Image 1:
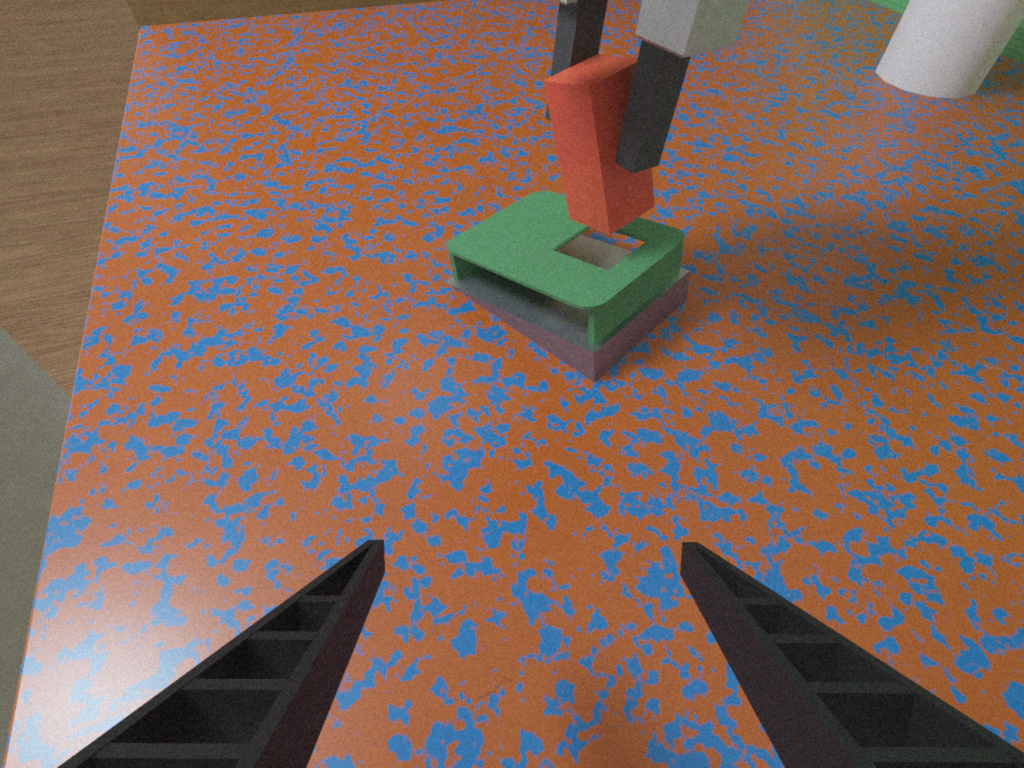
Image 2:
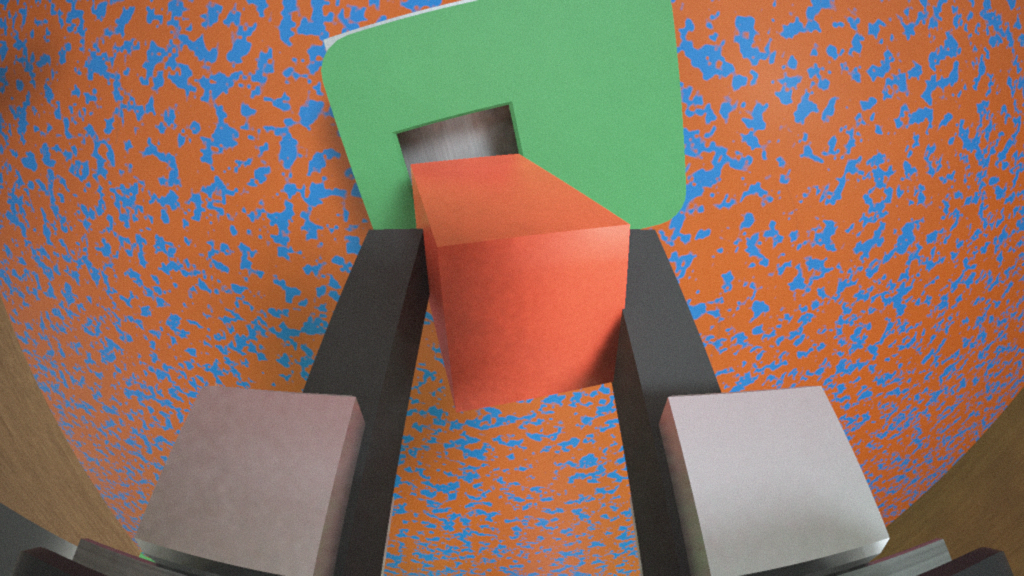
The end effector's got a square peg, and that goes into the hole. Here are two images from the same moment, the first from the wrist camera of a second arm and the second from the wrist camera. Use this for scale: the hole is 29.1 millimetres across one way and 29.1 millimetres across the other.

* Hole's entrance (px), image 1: (600, 244)
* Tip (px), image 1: (611, 212)
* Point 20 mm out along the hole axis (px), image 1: (600, 201)
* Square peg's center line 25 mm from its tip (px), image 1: (603, 155)
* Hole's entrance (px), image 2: (466, 171)
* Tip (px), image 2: (468, 210)
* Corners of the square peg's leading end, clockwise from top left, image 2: (410, 164), (518, 153), (521, 253), (421, 267)
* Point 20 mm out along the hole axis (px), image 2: (474, 200)
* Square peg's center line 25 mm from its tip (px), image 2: (490, 245)
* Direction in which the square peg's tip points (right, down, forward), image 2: [-0.25, -0.41, 0.88]
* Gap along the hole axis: 0.0132 m
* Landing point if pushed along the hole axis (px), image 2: (463, 191)
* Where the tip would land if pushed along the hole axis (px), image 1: (610, 240)
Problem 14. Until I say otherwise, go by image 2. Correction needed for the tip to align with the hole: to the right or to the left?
Right
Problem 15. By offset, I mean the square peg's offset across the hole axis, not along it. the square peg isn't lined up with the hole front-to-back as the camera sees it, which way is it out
back, away from the camera
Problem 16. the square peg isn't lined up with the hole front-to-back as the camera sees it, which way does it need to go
forward, toward the camera
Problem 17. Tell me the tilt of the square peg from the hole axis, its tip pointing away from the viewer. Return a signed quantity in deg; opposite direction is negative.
6
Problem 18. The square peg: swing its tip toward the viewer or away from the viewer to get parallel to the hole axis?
Toward
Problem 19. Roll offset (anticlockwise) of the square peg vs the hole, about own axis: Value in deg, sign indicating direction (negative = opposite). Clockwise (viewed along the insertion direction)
-11
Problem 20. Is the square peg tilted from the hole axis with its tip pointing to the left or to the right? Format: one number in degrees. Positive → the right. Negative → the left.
-6
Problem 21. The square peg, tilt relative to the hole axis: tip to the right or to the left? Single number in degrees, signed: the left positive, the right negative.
6
